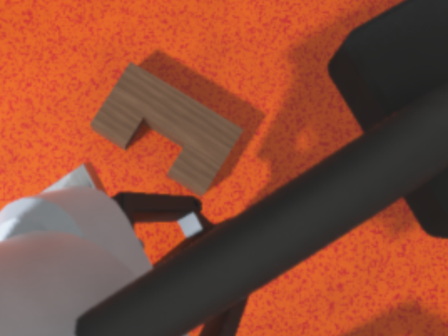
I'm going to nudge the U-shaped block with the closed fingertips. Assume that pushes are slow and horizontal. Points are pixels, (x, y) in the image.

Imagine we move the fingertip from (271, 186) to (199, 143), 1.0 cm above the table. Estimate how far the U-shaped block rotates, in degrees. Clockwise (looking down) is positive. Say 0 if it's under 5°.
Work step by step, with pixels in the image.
In the image, it goes mostly left.
The center of mass is at (168, 126).
The push's line passes through the center of mass.
Pushing left, through the center of mass, slides it with almost no turn.
Answer: 0
